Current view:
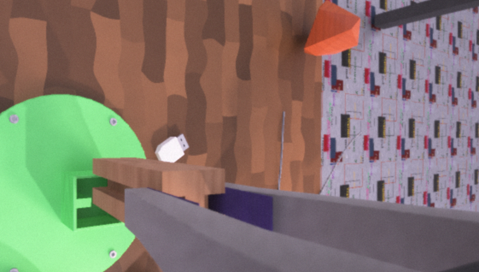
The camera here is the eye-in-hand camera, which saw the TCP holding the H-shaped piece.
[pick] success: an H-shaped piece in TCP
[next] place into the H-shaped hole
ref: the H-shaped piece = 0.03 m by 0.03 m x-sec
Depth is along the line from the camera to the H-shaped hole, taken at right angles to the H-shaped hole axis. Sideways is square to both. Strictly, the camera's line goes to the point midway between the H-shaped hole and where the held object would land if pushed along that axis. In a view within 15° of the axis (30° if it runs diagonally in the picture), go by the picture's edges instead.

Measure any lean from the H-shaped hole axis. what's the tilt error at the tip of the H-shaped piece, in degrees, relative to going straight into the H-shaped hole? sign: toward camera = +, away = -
-6°

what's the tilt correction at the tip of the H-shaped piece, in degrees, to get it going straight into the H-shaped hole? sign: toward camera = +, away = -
+6°

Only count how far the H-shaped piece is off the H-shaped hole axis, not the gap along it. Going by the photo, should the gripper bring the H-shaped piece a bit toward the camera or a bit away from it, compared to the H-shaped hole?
A bit toward the camera, 2.7 mm.

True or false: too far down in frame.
False
